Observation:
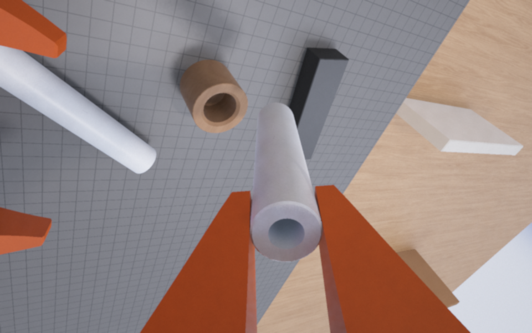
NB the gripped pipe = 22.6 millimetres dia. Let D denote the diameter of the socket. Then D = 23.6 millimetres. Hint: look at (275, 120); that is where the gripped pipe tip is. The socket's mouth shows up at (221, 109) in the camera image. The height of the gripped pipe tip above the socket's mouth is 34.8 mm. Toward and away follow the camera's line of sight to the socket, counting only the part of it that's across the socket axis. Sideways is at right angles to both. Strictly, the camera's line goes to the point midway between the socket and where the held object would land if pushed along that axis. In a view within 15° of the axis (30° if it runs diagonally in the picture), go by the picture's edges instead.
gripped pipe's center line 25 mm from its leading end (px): (276, 133)
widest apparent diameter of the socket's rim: 35 px
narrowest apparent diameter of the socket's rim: 28 px
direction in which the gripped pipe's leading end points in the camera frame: [0.00, -0.41, 0.91]
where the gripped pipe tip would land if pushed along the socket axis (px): (254, 91)
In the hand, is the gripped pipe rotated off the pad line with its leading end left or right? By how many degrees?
0 degrees
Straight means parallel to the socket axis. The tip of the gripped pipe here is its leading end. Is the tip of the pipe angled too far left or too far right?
Too far right
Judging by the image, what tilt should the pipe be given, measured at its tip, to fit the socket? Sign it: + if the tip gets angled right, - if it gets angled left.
-11°
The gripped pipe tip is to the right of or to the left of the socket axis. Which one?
right
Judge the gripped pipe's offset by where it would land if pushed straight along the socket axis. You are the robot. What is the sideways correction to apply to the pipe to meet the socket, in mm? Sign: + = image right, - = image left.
-25.4 mm
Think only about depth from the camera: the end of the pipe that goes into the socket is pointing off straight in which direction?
Away from the camera
